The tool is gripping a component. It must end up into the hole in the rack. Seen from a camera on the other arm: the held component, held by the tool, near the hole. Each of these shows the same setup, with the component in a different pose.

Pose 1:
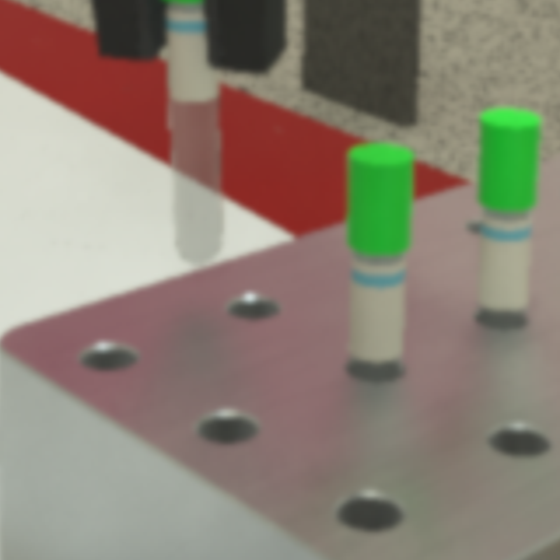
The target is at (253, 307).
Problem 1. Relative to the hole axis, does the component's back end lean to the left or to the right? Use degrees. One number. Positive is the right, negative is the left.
-2
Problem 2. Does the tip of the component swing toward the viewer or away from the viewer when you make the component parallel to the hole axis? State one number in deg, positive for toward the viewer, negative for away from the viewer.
3
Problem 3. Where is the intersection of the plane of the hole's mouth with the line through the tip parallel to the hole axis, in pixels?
(199, 289)
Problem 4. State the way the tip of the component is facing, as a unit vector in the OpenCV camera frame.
[0.01, 0.97, 0.24]

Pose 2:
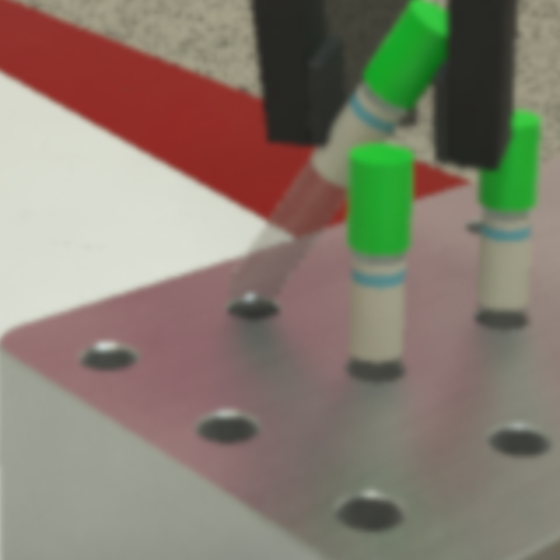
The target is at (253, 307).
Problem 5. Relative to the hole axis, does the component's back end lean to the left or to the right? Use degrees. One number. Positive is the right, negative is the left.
29
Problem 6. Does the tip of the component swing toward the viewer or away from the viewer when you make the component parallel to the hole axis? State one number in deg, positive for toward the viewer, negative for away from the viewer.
14
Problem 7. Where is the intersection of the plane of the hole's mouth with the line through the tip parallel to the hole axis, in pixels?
(241, 308)
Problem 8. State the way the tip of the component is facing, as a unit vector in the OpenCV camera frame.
[-0.51, 0.79, 0.35]

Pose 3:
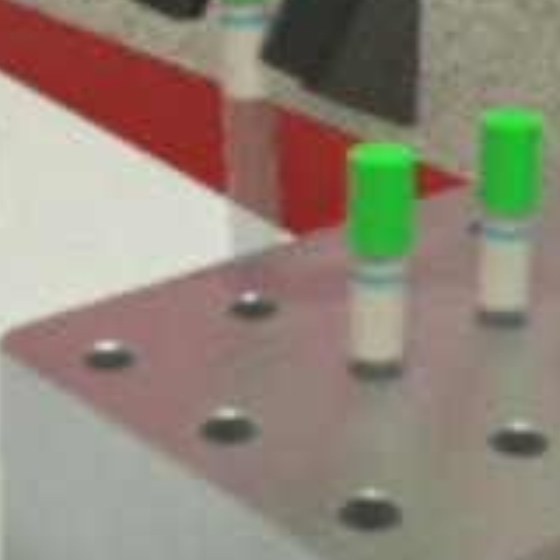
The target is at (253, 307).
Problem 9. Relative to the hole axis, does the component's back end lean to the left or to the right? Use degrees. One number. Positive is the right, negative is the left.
-3
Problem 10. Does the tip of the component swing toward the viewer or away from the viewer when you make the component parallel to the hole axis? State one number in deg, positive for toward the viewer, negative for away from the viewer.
-1
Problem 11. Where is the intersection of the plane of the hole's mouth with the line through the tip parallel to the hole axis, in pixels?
(255, 304)
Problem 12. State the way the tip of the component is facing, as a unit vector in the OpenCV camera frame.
[0.04, 0.99, 0.16]

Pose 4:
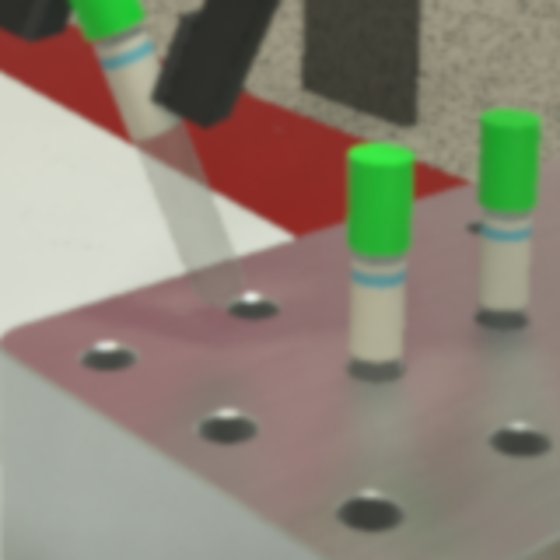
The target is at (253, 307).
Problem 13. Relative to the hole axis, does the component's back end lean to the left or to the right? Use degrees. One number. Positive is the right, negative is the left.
-21
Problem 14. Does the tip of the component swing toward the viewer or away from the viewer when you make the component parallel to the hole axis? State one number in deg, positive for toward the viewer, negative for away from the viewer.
-1
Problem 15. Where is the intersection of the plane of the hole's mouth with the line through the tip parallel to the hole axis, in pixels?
(225, 342)
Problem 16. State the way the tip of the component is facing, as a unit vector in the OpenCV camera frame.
[0.35, 0.92, 0.16]

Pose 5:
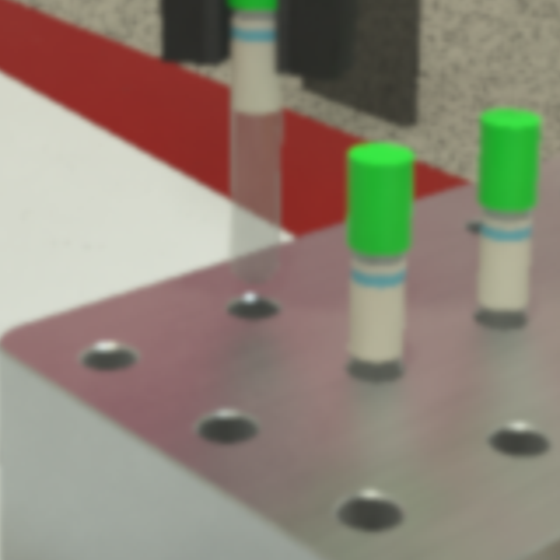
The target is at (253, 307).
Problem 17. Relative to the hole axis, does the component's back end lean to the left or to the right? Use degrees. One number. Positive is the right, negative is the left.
0
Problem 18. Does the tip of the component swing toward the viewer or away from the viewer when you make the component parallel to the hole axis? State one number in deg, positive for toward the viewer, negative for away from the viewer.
0
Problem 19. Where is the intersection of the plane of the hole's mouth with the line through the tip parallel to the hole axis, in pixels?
(253, 307)
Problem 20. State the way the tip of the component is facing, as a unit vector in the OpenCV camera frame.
[-0.02, 0.98, 0.18]

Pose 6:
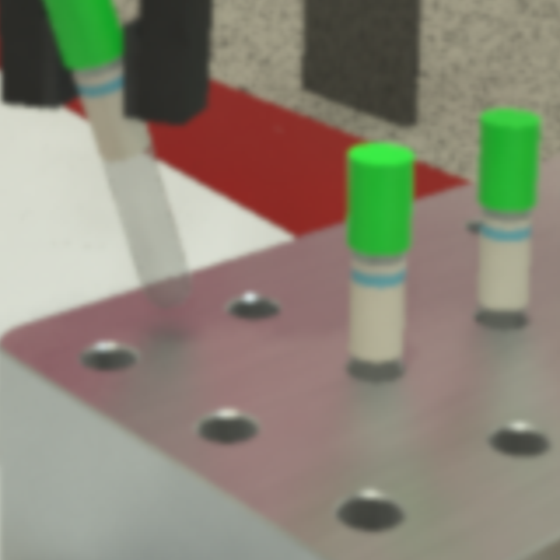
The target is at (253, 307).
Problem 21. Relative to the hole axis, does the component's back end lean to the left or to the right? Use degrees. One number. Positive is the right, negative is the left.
-14
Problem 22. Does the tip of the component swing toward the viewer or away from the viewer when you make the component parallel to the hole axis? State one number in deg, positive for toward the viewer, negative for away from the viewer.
12
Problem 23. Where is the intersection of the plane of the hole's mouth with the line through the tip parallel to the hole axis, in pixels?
(172, 314)
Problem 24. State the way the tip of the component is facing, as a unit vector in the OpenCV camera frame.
[0.21, 0.90, 0.39]

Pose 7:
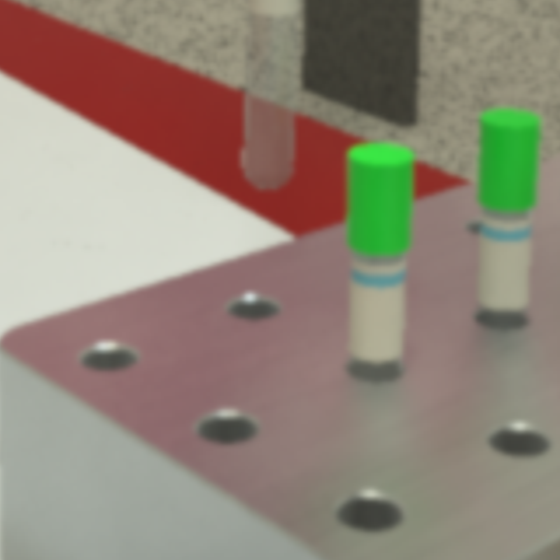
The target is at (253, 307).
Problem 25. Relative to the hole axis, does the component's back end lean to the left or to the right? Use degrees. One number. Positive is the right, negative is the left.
1
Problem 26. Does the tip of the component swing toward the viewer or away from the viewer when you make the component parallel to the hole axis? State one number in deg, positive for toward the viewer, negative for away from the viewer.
0
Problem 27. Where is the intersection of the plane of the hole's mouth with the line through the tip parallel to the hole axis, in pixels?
(265, 302)
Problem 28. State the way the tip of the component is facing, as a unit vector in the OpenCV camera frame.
[-0.04, 0.98, 0.19]
